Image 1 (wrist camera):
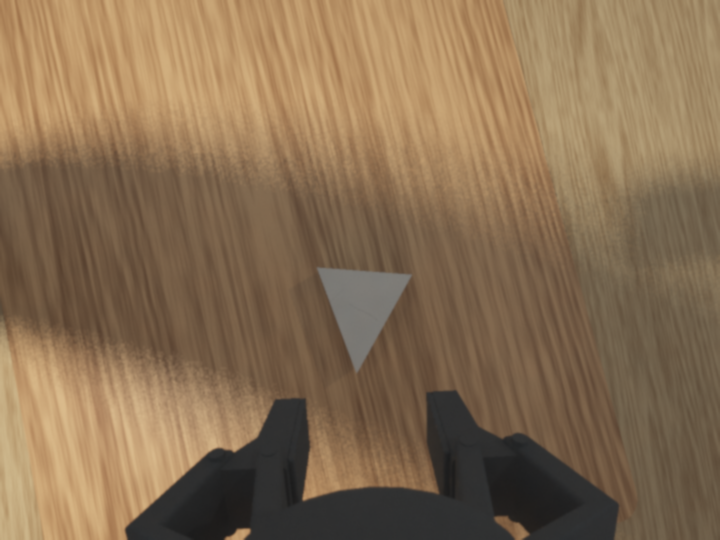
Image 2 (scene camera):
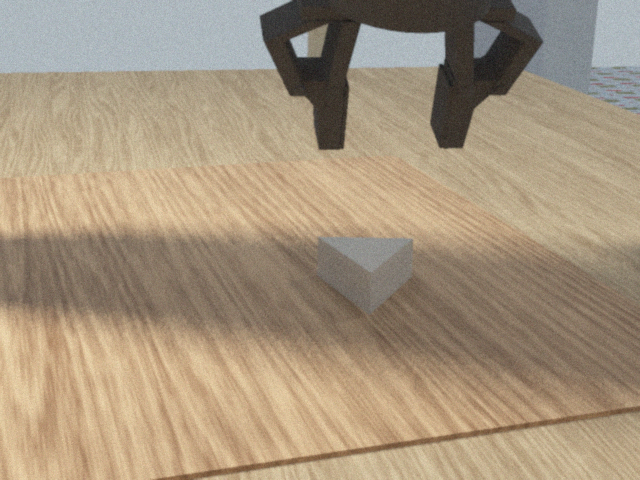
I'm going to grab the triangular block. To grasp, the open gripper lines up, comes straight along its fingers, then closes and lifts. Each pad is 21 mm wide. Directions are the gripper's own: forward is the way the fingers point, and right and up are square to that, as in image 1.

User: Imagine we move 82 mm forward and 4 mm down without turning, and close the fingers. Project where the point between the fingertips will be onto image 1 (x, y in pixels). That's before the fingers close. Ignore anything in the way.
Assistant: [362, 335]

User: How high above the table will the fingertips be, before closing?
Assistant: 11 mm

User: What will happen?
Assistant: It's held firmly, and lifts cleanly.
